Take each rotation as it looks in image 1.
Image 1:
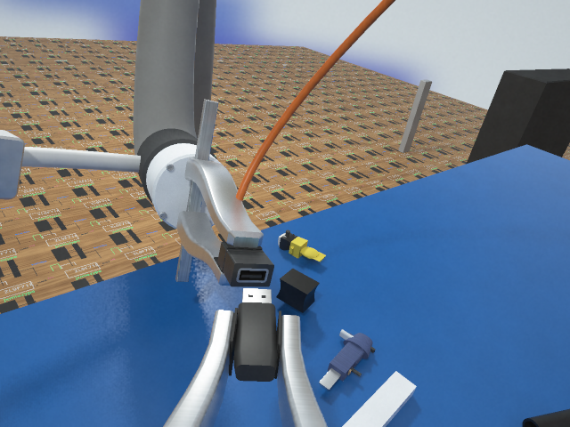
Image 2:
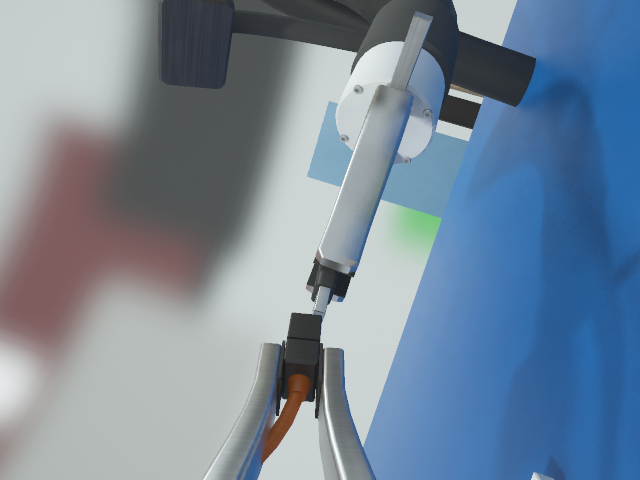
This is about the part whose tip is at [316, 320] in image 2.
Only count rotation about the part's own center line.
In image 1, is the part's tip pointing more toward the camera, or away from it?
away
